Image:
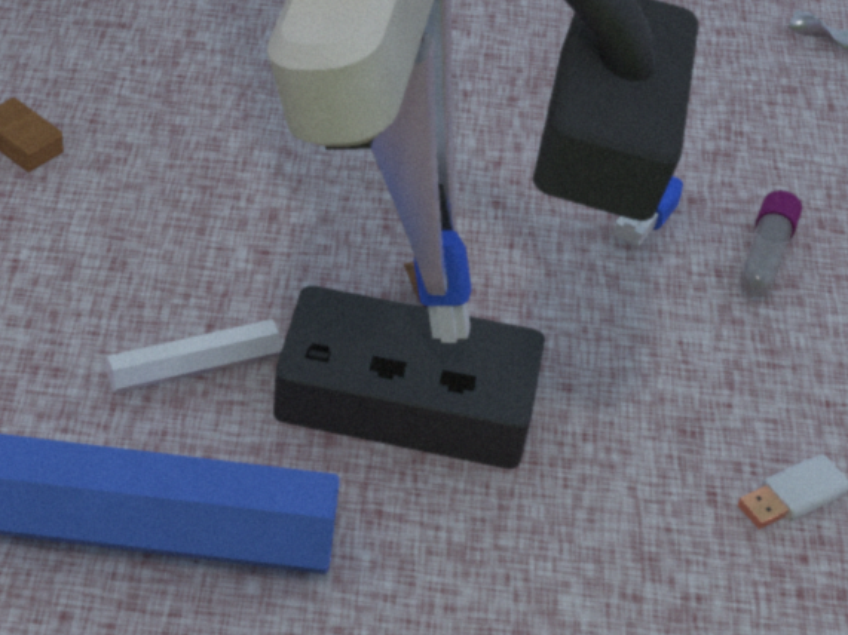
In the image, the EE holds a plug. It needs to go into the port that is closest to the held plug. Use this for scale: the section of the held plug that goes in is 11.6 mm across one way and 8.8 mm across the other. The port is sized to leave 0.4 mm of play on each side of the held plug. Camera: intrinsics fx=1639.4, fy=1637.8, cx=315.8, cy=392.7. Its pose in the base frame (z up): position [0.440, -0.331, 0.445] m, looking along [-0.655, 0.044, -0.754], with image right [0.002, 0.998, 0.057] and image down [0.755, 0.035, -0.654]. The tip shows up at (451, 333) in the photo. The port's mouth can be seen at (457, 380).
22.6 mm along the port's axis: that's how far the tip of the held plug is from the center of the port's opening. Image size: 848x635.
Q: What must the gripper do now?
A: Tilt the plug's rear end 15 degrees right and 10 degrees to the near side, pivoting on its tip. Shift the plug 4.9 mm right. Then slide it straight in.

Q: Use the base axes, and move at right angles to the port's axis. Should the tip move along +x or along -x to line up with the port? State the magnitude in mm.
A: 1.0 mm +x

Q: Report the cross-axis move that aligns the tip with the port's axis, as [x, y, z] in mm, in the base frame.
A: [1.0, 4.8, 0.0]

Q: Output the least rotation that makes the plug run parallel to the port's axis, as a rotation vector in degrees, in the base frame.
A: [-13, 12, 0]

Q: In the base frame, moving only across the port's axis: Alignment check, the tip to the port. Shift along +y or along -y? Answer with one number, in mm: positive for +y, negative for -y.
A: +4.8

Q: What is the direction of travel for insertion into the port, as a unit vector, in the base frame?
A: [0.00, 0.00, -1.00]

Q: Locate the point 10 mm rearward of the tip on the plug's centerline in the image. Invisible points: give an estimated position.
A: (448, 308)

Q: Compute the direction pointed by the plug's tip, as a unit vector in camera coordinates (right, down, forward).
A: [0.17, 0.79, 0.59]

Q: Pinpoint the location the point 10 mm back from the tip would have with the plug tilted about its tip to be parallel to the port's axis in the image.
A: (455, 312)

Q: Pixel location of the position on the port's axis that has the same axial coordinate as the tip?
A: (466, 335)

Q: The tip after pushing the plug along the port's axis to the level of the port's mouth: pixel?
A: (444, 377)
